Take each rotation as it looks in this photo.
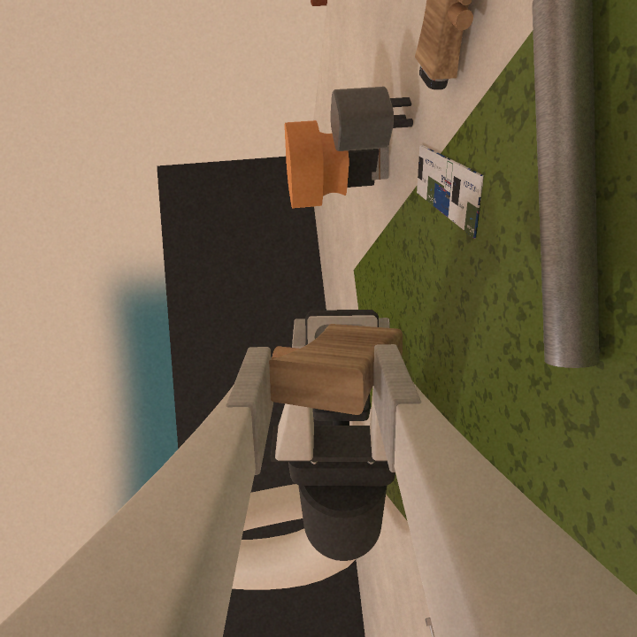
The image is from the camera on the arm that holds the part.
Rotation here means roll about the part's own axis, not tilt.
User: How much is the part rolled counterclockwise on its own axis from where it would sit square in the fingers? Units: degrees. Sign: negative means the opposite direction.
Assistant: 0
